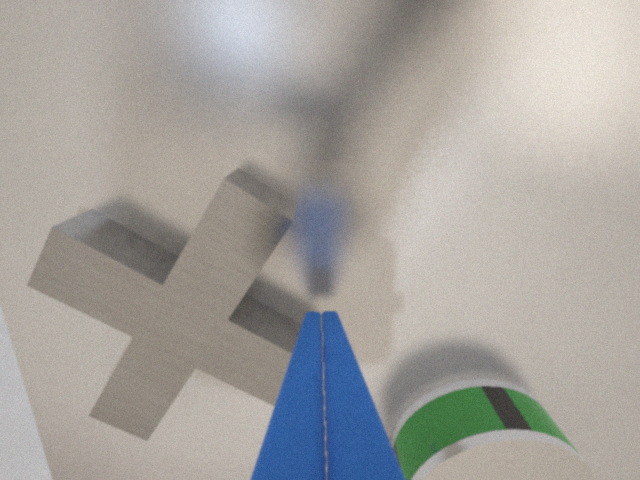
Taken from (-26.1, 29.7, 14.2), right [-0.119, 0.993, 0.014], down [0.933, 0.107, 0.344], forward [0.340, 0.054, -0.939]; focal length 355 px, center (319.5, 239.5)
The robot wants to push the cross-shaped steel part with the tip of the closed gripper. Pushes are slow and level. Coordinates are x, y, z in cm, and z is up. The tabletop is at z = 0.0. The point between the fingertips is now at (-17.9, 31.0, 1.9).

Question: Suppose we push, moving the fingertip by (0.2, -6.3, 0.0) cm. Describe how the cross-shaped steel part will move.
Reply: It slides along with almost no turn.

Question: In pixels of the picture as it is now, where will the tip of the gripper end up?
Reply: (165, 316)

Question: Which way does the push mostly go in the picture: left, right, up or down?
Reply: left
